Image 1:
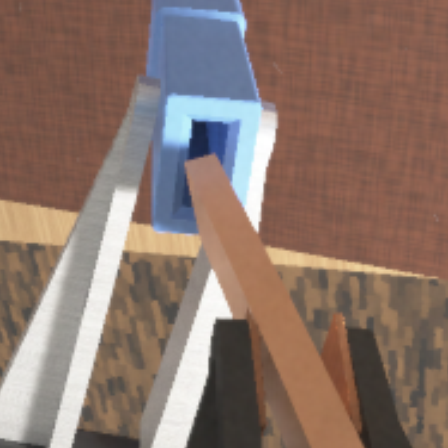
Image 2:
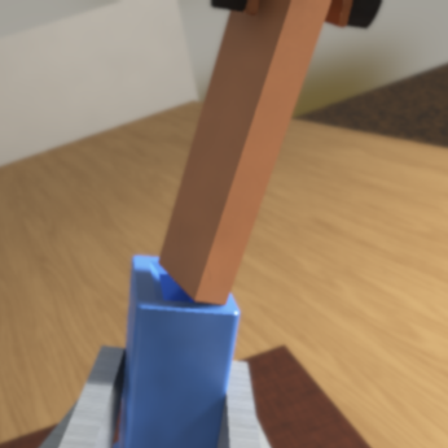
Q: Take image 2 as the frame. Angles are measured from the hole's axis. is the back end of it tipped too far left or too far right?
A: right
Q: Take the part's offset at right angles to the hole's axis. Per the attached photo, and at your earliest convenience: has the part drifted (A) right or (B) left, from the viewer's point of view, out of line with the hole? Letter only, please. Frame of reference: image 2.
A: A
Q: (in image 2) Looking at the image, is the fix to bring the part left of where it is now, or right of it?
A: The fix is to bring it left.
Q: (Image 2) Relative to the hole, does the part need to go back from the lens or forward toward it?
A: Back from the lens, 5 mm.
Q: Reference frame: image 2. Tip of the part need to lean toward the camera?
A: No
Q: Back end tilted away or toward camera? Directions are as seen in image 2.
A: away
